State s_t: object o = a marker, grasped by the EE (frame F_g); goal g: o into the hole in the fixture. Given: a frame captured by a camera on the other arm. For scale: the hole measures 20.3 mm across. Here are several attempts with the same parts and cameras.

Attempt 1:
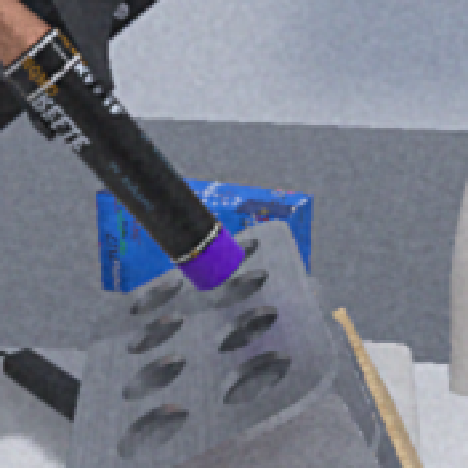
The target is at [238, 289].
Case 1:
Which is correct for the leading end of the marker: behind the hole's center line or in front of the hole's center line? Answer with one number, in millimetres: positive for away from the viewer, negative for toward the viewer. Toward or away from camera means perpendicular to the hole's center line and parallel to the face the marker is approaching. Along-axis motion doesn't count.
1
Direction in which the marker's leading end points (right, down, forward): [0.58, 0.68, 0.46]
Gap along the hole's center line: 7 mm

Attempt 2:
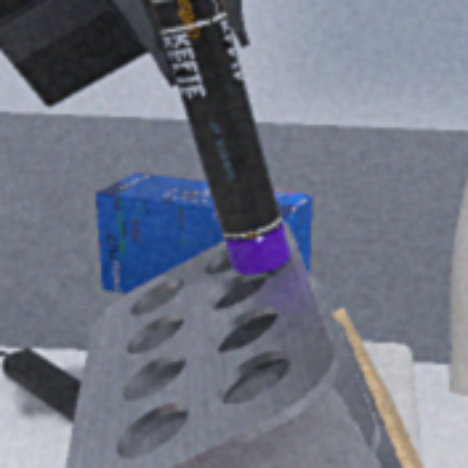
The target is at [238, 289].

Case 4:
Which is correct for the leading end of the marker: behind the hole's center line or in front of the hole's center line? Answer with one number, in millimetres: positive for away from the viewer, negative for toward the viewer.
3
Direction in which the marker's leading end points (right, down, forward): [0.23, 0.85, 0.47]
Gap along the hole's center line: 2 mm

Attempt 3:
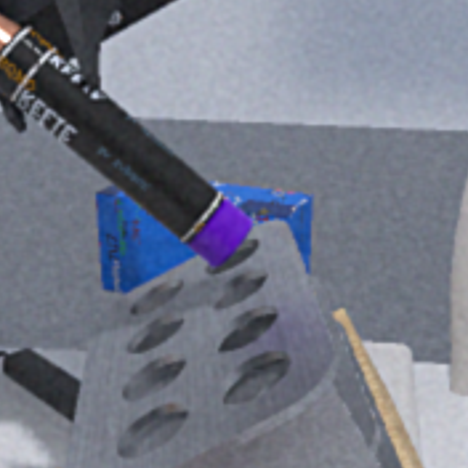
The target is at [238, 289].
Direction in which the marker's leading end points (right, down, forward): [0.74, 0.61, 0.30]
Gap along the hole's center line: 12 mm

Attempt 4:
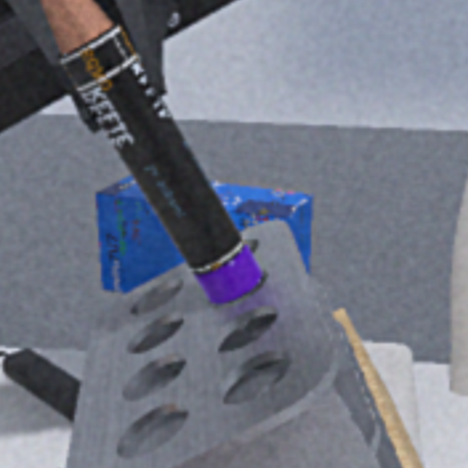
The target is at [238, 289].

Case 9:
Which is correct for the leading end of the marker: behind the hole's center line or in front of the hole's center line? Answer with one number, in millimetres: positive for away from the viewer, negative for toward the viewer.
0
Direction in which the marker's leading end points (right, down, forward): [0.45, 0.77, 0.46]
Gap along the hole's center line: 0 mm

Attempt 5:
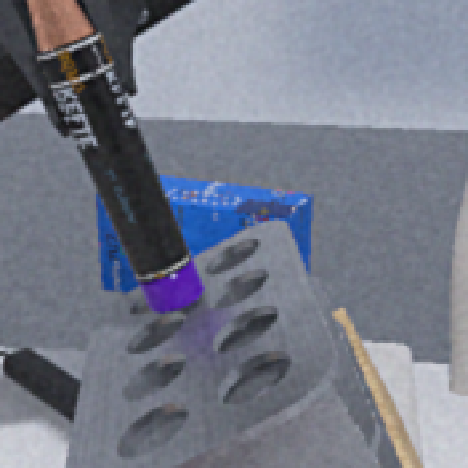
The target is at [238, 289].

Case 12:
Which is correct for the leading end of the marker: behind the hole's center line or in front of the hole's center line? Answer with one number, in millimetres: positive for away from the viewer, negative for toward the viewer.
11
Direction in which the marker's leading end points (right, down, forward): [0.30, 0.83, 0.46]
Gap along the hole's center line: 3 mm

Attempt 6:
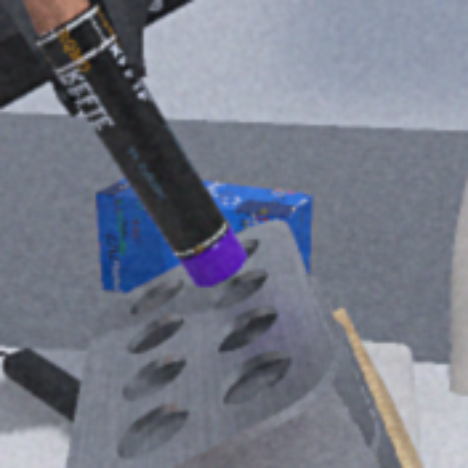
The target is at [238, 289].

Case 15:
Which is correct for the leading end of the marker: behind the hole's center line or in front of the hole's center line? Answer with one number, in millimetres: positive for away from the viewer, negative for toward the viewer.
1
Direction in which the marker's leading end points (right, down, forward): [0.45, 0.75, 0.48]
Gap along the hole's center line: 7 mm

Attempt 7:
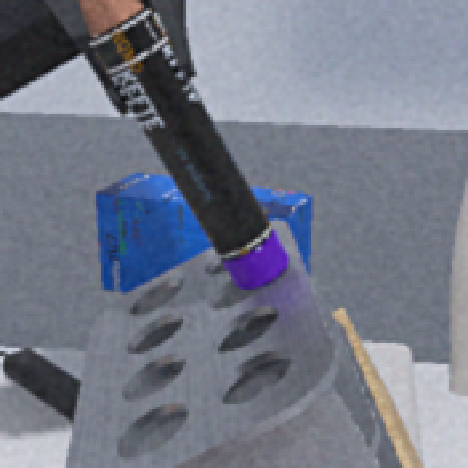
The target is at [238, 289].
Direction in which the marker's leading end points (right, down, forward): [0.45, 0.77, 0.46]
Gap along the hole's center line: 0 mm

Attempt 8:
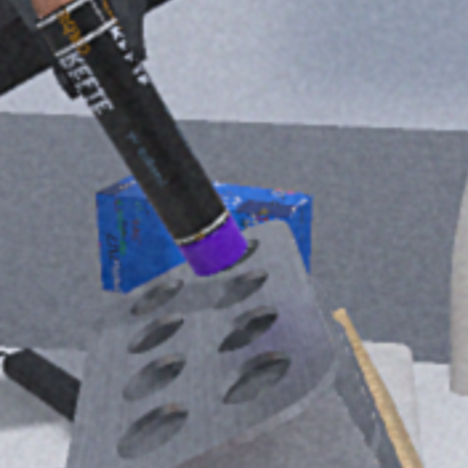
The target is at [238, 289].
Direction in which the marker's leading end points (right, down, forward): [0.45, 0.76, 0.46]
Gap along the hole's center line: 10 mm
